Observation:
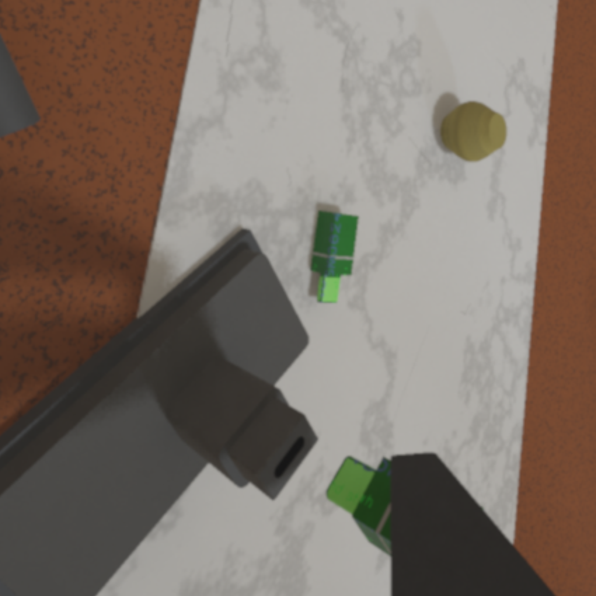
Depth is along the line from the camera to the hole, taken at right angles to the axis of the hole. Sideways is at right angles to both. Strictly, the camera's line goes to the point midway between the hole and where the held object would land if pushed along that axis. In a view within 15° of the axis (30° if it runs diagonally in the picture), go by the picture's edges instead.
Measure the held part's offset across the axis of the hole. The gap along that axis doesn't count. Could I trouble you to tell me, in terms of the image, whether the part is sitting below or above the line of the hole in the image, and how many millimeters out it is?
Above, 1.9 mm

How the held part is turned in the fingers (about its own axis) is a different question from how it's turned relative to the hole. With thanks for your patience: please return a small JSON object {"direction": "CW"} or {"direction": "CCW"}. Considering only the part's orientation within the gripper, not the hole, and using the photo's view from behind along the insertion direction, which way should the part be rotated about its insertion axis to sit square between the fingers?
{"direction": "CW"}

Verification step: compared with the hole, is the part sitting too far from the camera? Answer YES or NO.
YES

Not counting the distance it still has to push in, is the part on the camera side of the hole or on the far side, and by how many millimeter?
On the far side, 3.5 mm.

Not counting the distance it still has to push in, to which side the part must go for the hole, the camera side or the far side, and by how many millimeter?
To the camera side, 3.5 mm.

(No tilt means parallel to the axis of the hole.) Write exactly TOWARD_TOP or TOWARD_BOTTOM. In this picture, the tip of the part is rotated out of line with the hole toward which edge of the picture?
TOWARD_BOTTOM

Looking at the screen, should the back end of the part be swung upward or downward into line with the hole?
downward

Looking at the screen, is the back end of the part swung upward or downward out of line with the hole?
upward
